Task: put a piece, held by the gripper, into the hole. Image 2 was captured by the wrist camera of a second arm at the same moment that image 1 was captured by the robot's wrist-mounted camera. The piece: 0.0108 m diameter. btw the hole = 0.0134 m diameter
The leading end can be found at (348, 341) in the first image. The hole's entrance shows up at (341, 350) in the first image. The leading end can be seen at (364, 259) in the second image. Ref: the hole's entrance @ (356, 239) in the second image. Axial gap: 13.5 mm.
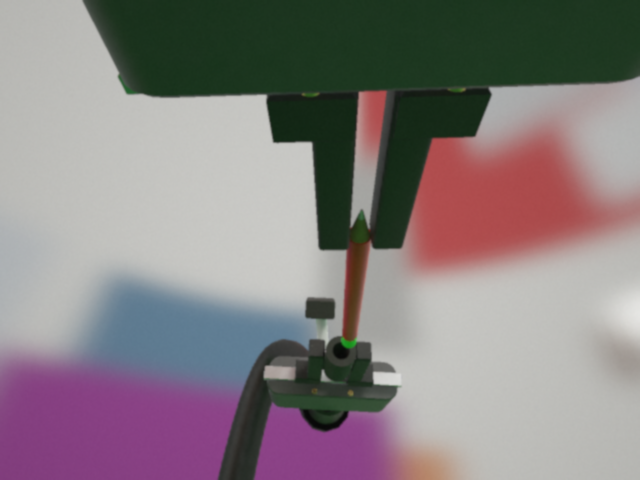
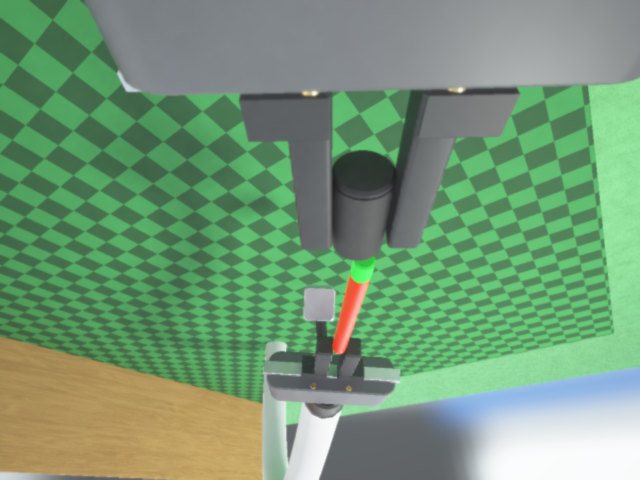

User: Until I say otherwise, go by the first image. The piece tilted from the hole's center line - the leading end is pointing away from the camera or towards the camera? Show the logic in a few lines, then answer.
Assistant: If it were straight, the piece would be seen about 21° from end-on
It's seen about 20° from end-on
Its tail end leans 21 - 20 = 1° towards the camera, so its leading end points away from the camera
=> away

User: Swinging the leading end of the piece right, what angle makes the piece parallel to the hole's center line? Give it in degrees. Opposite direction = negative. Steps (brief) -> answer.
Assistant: Leading end at (348, 341)
50 mm back along its center line: (351, 313)
If it were straight, that would be at (357, 312)
The difference has a component of 5.6 px left
At about 1.63 px/mm, that's 5.6 / 1.63 = 3.4 mm
Its tail end leans asin(3.4 / 50) = 4° that way, so its leading end points right
=> -4

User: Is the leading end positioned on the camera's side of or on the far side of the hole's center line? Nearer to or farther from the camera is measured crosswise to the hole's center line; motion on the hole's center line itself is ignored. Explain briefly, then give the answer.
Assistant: The first image: leading end at (348, 341), hole at (341, 350)
The second image: leading end at (364, 259), hole at (356, 239)
Let g be the gap along the axis, d the offset away from the first image's camera, and s the offset to the right in the first image
s ≈ 3.5 mm
In the first image it looks 8.1 mm out along the axis: 0.33 g + 0.94 d - 0.02 s = 8.1
In the second image it looks 9.5 mm out along the axis: 0.58 g + 0.75 d - 0.33 s = 9.5
Solving: g = 13.1 mm, d = 4.1 mm
=> far side

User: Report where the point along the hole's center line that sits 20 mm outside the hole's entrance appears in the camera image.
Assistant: (343, 341)

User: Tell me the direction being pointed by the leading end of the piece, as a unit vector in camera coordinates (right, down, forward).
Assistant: [0.03, 0.58, 0.82]

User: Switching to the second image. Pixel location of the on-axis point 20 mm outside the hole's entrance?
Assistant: (354, 262)

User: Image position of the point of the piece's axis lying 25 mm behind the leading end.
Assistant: (357, 283)

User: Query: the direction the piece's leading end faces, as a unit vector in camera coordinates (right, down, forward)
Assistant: [0.05, -0.56, -0.83]

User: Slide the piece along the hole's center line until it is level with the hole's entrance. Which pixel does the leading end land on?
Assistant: (367, 244)

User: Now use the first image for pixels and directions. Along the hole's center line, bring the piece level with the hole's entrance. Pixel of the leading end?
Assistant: (347, 347)
